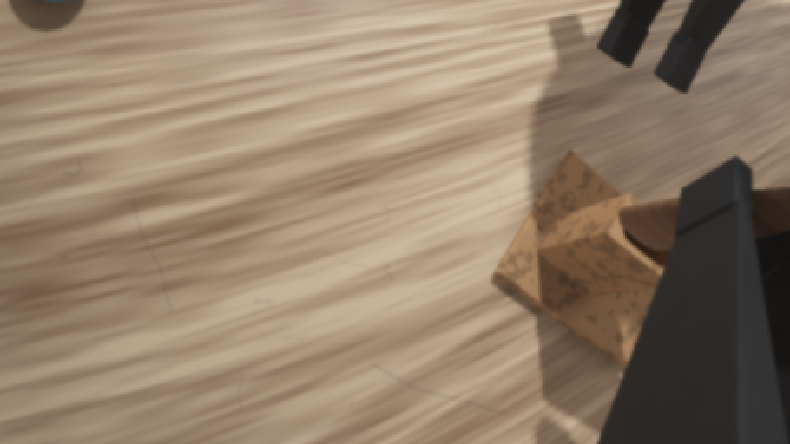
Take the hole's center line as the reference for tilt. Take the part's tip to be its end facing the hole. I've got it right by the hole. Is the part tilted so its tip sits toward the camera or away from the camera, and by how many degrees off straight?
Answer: Tip away from the camera, 3°
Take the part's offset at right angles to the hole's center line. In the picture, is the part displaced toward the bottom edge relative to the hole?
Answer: No
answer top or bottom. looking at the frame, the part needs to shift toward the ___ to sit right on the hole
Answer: bottom
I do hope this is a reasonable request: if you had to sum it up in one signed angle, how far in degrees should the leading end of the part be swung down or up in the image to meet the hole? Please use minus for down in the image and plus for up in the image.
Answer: -5°
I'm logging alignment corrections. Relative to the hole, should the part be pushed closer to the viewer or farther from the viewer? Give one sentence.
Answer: It should be pushed farther from the viewer.
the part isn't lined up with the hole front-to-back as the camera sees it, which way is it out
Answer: forward, toward the camera
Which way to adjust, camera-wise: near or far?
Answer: Far.
